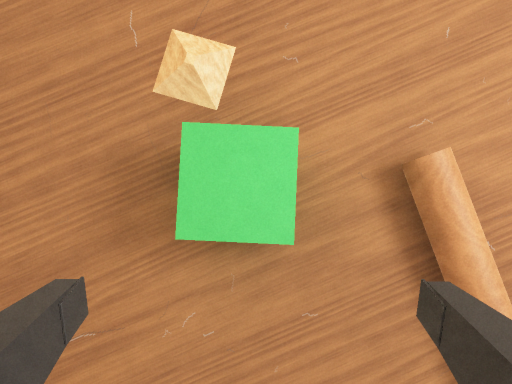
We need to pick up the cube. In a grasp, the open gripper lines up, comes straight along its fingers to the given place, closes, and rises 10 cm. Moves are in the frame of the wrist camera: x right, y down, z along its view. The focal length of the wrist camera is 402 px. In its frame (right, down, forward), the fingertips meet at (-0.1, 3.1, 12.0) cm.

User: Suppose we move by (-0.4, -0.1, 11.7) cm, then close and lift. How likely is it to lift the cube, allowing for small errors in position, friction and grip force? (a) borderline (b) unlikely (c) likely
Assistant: a

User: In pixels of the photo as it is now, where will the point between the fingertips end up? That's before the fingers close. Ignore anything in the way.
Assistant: (247, 243)

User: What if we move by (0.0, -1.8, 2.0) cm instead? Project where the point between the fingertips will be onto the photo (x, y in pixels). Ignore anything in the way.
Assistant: (253, 230)

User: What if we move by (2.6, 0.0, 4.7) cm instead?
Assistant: (316, 266)
